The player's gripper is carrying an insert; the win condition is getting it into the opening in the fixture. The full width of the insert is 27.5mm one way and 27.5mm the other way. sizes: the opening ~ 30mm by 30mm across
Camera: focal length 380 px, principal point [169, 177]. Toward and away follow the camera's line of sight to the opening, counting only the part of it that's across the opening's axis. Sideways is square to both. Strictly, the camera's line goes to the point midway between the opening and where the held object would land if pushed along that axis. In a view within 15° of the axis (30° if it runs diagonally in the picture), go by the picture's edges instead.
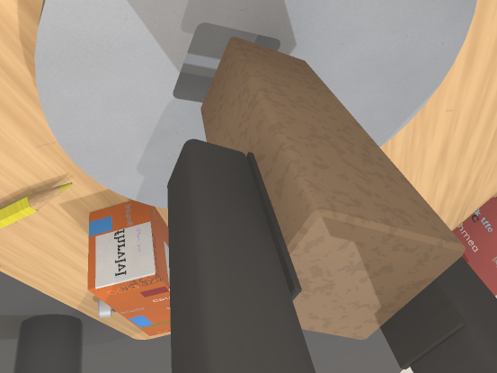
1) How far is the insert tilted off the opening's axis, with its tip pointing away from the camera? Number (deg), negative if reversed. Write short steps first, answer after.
Tip at [251, 86]
50 mm back along its center line: [291, 172]
If it were straight, that would be at [299, 206]
The difference has a component of 28.2 px closer to the camera
At about 2.19 px/mm, that's 28.2 / 2.19 = 12.9 mm
Its rear end leans asin(12.9 / 50) = 15° that way, so its tip points farther from the camera
Answer: 15
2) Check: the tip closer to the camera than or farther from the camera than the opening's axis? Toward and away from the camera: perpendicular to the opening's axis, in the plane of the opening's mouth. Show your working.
Tip at [251, 86], opening at [224, 70]
Gap along the axis ≈ 7.0 mm
Pushed straight in, it lands at [246, 74]
Its miss has a component of 12.2 px farther from the camera
Scale that way ≈ 2.28 px/mm
Offset = 12.2 / 2.28 = 5.4 mm
Answer: Farther
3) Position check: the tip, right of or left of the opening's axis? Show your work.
Tip at [251, 86], opening at [224, 70]
Gap along the axis ≈ 7.0 mm
Pushed straight in, it lands at [246, 74]
Its miss has a component of 19.2 px right
Scale that way ≈ 2.96 px/mm
Offset = 19.2 / 2.96 = 6.5 mm
Answer: Right
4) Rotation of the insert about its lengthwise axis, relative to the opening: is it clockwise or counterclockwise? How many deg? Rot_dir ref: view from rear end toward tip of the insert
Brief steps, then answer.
Across its tip, its midline runs from [235, 119] to [268, 50]
Matched to the opening, that would run from [237, 119] to [267, 49]
So it's rolled about 3° clockwise
Answer: Clockwise, 3 deg
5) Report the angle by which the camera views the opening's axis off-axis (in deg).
38 deg
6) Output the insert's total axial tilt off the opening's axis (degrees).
15 deg
